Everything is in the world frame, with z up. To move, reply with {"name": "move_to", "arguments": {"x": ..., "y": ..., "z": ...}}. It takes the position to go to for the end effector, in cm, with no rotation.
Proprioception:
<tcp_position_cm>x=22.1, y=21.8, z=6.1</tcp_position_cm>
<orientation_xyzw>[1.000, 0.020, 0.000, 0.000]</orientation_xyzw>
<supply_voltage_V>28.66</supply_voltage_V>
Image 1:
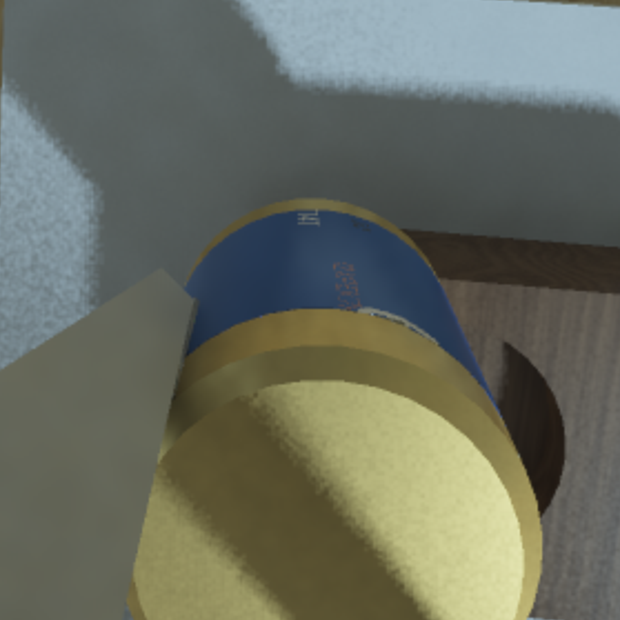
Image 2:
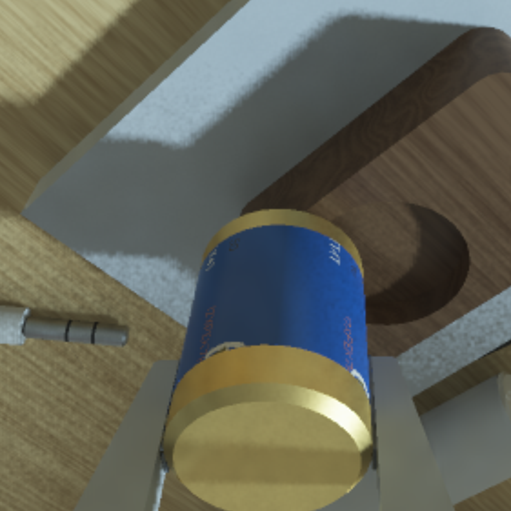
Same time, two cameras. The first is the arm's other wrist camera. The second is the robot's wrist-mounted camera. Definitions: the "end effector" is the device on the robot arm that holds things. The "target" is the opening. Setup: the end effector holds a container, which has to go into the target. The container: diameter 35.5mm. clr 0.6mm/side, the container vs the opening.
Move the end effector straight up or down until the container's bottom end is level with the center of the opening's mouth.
{"name": "move_to", "arguments": {"x": 22.1, "y": 21.8, "z": 6.1}}
